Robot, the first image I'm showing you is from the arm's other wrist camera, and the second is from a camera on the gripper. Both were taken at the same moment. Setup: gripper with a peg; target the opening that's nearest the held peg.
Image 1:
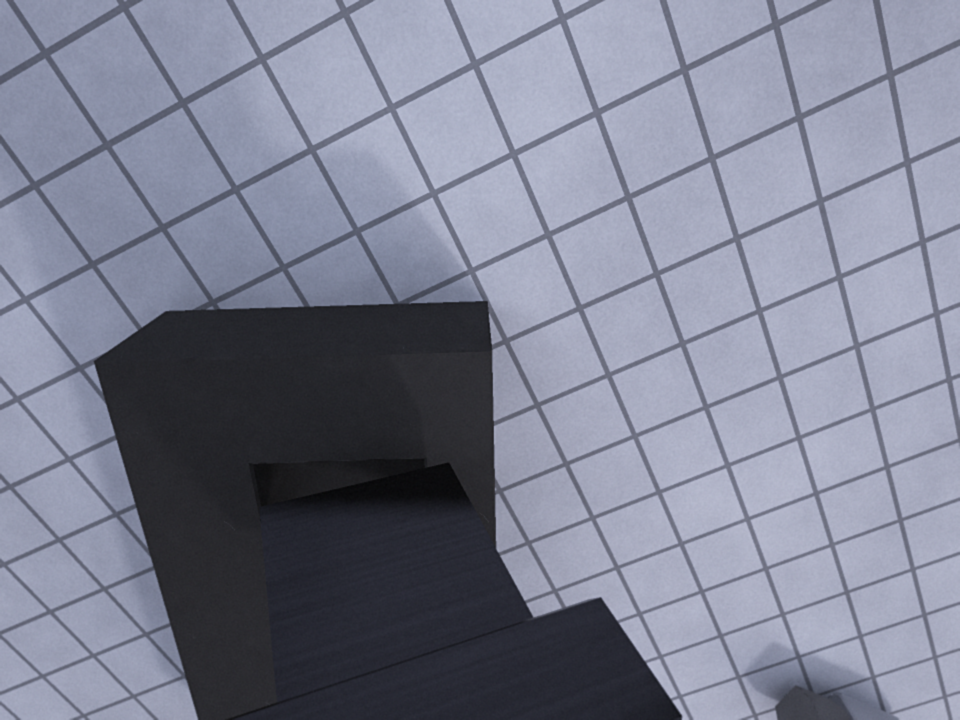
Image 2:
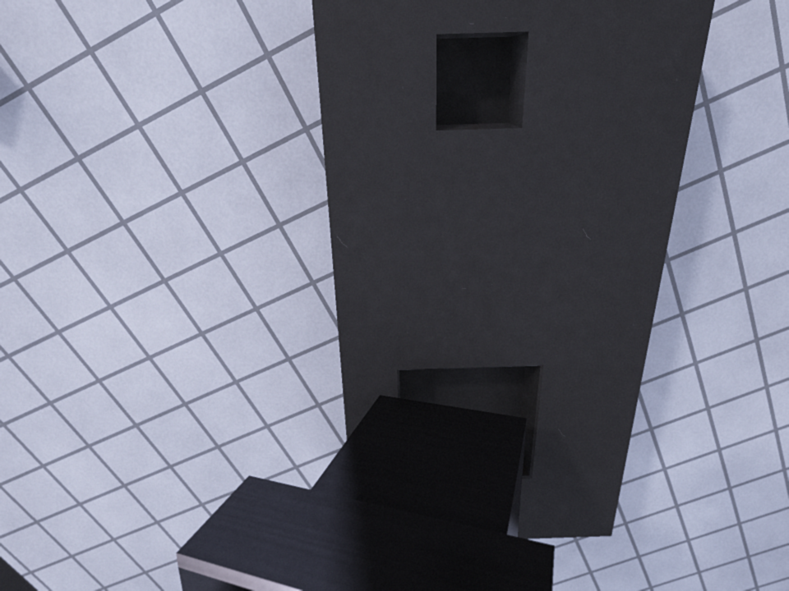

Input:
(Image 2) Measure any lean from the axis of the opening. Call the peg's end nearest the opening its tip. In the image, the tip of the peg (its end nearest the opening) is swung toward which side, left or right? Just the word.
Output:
right

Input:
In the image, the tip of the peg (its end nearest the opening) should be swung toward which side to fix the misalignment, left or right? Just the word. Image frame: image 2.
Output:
left

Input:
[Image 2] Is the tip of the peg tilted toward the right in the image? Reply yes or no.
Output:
yes

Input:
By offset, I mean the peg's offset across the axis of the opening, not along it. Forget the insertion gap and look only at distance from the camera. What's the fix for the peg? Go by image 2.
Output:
Move it toward the camera.

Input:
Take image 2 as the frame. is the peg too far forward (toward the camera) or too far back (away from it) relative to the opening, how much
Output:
too far back, 2.3 mm

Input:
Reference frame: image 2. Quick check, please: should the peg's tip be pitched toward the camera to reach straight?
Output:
Yes

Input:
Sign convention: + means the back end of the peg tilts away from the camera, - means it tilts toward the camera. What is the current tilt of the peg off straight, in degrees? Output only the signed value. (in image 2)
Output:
-9

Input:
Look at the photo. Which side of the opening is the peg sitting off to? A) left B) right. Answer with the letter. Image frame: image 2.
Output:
A
